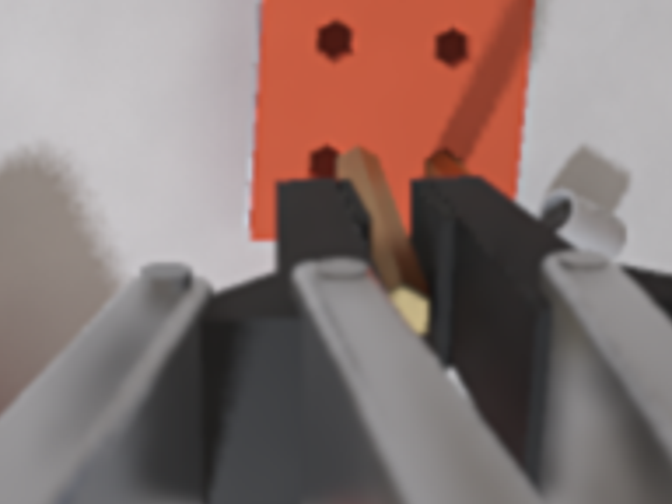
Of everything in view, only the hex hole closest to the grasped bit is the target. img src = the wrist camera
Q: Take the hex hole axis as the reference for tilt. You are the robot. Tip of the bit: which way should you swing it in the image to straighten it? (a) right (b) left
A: b

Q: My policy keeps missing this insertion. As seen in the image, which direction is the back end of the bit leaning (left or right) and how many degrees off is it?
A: Left, 2.5 degrees

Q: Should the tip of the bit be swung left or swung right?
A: It should be swung left.

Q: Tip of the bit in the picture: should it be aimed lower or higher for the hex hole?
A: lower

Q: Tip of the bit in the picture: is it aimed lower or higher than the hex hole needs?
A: higher

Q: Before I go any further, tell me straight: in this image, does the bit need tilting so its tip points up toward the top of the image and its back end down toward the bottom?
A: No

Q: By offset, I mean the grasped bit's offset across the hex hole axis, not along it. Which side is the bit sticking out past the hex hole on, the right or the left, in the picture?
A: right

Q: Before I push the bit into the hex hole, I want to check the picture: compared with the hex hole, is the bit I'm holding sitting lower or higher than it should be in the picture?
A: higher

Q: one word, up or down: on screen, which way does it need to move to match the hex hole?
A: down

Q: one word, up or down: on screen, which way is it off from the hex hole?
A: up
